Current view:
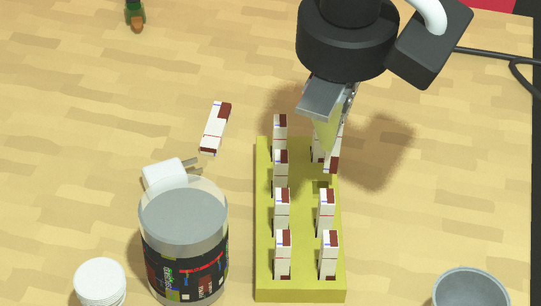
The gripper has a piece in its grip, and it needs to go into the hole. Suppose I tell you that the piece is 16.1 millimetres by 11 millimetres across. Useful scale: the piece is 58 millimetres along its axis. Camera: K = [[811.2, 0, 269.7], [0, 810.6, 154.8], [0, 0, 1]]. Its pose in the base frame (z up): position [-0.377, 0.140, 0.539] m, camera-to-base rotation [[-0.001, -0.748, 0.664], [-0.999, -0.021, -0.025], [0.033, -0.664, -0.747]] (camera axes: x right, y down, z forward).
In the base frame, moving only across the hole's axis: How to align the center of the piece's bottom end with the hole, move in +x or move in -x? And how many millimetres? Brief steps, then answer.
Move right ≈ -5.2 mm, along [-0.14, -0.99, 0.00]
Move away from the camera ≈ -6.3 mm, along [0.99, -0.14, 0.00]
x: -5.2 × -0.14 + -6.3 × 0.99 = -5.5 mm
Answer: 5.5 mm -x
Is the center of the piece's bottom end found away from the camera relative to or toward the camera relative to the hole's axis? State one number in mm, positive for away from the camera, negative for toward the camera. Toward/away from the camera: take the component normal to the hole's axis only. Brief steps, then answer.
Lower end at (330, 166), hole at (320, 189)
Gap along the axis ≈ 23.5 mm
Pushed straight in, it lands at (327, 184)
Its miss has a component of 5.9 px away from the camera
Scale that way ≈ 0.93 px/mm
Offset = 5.9 / 0.93 = 6.3 mm
Answer: 6.3
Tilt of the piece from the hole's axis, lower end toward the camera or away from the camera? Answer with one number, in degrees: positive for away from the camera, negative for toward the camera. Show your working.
Lower end at (330, 166)
10 mm back along its center line: (331, 158)
If it were straight, that would be at (331, 158)
The difference has a component of 0.0 px away from the camera
At about 0.93 px/mm, that's 0.0 / 0.93 = 0.0 mm
Its upper end leans asin(0.0 / 10) = 0° that way
Answer: 0
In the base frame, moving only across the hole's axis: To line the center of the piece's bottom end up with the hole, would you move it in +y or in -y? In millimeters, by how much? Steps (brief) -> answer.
Move right ≈ -5.2 mm, along [-0.14, -0.99, 0.00]
Move away from the camera ≈ -6.3 mm, along [0.99, -0.14, 0.00]
y: -5.2 × -0.99 + -6.3 × -0.14 = 6.0 mm
Answer: 6.0 mm +y
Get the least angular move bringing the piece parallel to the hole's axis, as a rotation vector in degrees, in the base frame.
[0, 0, 0]
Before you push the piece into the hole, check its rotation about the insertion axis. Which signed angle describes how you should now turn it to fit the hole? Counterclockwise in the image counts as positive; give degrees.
+6°
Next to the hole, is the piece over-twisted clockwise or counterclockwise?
clockwise
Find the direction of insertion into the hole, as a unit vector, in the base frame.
[0.00, 0.00, -1.00]
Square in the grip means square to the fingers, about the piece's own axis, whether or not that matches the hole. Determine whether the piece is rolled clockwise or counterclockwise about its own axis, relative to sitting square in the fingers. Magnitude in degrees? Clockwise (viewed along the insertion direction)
17 degrees counterclockwise
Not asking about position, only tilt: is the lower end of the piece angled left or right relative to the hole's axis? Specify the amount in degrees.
0 degrees
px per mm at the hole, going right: 1.2
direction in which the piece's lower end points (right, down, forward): [-0.03, 0.66, 0.75]
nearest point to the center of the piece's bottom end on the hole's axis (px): (323, 171)
